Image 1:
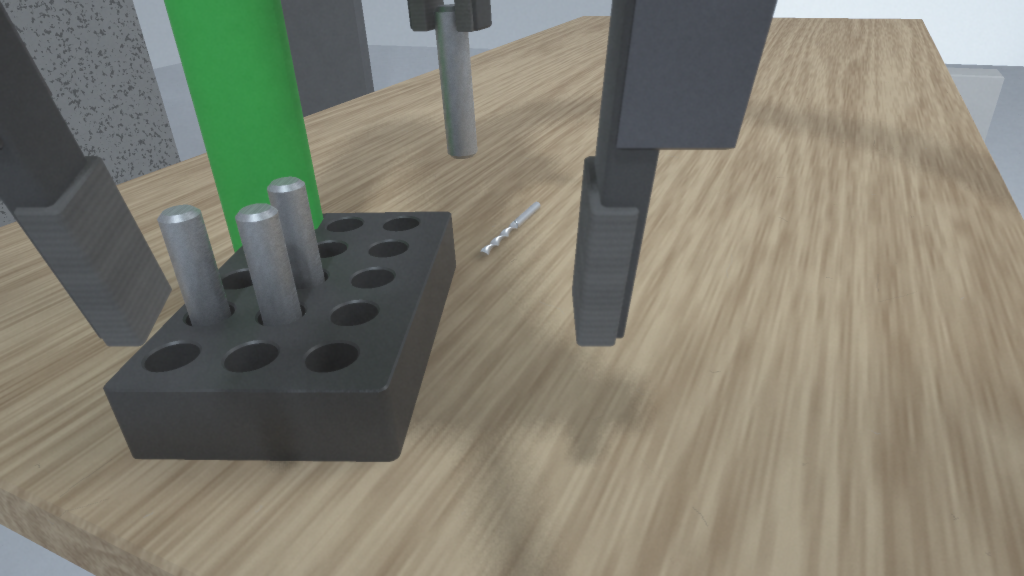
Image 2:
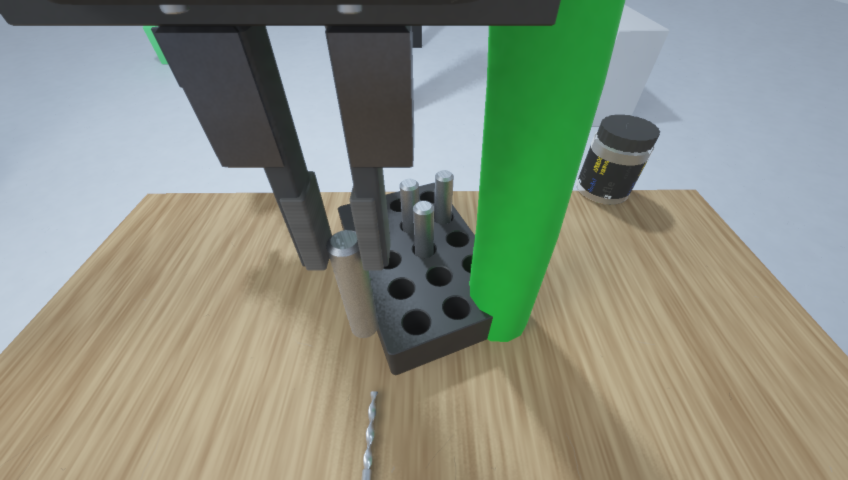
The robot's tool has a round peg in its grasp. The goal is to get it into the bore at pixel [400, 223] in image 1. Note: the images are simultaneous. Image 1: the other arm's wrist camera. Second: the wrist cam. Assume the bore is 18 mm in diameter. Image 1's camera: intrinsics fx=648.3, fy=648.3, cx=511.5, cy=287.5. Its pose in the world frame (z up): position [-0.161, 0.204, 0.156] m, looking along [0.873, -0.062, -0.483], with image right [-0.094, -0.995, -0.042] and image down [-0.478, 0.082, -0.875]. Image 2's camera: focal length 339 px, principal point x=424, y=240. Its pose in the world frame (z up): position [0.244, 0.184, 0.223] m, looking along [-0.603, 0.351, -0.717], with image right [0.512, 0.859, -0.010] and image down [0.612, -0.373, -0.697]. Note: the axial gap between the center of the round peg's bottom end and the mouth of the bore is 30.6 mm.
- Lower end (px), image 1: x=462, y=155
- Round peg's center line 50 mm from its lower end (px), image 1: x=453, y=47
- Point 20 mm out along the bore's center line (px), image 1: x=395, y=185
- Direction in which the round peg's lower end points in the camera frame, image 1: [0.05, 0.88, 0.48]
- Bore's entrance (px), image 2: x=416, y=321
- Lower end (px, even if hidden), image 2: x=365, y=327
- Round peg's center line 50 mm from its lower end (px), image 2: x=350, y=267
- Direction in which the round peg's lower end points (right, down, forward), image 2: [0.00, 0.70, 0.72]
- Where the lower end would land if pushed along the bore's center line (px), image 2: x=372, y=353
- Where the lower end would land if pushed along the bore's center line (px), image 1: x=467, y=214
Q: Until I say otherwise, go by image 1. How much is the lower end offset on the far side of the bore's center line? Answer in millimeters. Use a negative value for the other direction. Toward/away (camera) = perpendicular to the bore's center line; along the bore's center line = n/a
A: 3.4
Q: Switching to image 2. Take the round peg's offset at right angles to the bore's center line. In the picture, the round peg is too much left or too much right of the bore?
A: Too much left
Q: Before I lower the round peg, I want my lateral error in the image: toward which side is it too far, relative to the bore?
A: The left.
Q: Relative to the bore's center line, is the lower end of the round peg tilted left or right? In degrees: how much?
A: Left, 0.5°
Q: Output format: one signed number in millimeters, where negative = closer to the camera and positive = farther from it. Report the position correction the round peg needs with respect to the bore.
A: 16.3
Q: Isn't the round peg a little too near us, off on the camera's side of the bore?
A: Yes
